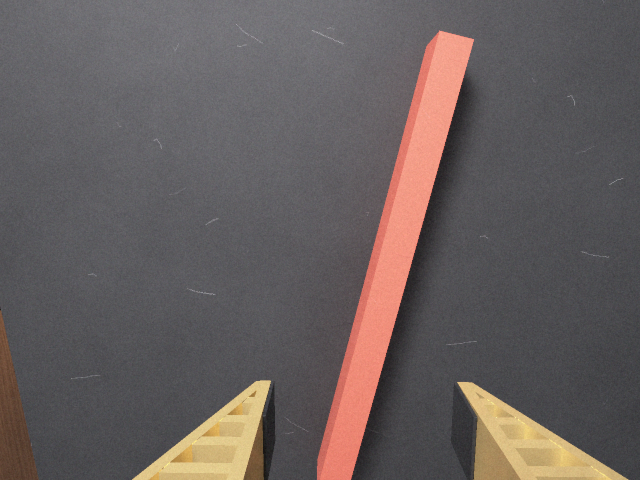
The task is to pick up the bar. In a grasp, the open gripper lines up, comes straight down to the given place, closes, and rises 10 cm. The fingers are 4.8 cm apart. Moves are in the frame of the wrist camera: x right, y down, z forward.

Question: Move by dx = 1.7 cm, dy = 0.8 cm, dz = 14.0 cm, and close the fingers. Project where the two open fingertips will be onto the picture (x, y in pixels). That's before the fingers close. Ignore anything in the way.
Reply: (327, 335) and (412, 335)

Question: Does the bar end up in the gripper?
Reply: Yes

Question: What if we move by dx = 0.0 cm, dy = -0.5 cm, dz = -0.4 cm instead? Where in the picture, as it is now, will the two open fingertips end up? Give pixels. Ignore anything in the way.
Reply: (273, 397) and (456, 399)

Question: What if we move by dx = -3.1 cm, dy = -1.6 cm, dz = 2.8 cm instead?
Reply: (190, 331) and (335, 332)
